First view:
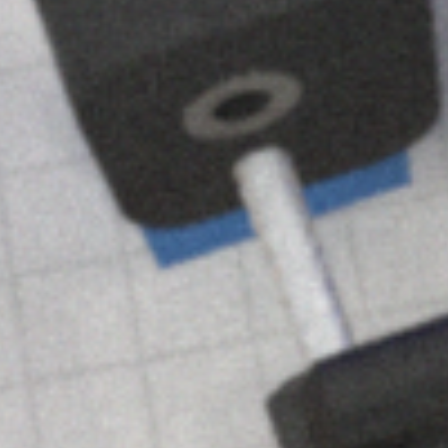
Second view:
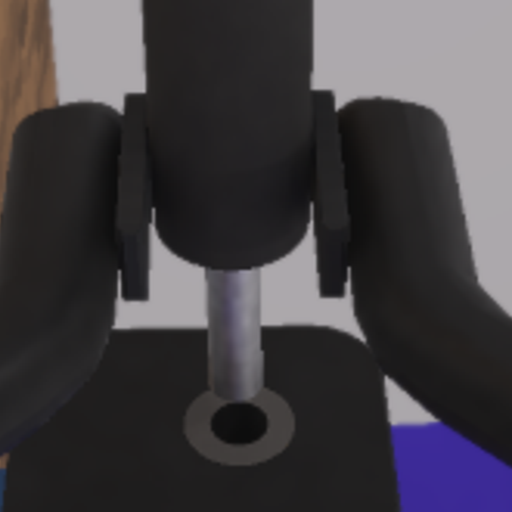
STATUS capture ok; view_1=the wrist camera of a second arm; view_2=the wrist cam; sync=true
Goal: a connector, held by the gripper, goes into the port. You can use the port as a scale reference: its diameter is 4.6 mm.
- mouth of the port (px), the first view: [242, 105]
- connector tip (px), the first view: [258, 157]
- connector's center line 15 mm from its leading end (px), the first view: [326, 343]
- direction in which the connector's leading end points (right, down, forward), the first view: [-0.35, -0.90, 0.27]
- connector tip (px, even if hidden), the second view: [235, 388]
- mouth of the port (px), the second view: [239, 423]
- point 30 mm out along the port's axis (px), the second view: [230, 132]
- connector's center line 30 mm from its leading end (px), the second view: [229, 81]
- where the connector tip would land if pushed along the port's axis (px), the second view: [237, 422]
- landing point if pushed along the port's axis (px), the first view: [240, 107]
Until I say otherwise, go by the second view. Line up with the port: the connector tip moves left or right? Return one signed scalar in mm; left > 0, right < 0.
0
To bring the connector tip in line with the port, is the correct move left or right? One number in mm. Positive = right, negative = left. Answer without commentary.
0
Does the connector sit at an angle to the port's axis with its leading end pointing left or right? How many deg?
left, 0.3 degrees
